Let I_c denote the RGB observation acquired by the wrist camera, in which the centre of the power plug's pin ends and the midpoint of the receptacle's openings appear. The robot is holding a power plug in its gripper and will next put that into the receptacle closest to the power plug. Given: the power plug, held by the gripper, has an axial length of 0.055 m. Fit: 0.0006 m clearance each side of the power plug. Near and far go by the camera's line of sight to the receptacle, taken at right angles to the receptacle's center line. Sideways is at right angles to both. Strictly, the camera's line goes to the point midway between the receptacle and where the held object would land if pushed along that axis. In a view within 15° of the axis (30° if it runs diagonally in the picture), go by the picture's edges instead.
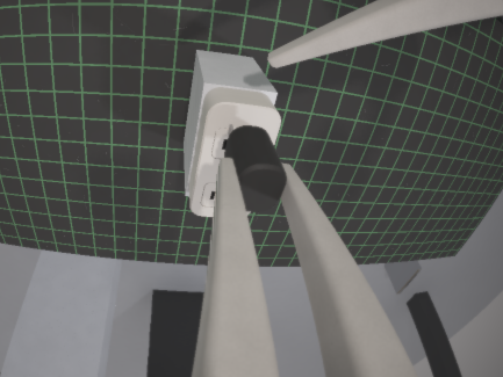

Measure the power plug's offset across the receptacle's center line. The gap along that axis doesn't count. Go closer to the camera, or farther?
Farther.
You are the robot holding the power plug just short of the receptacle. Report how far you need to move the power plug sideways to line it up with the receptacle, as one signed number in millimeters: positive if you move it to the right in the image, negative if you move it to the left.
-6 mm
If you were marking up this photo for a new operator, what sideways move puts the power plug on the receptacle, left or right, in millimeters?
Left, 6 mm
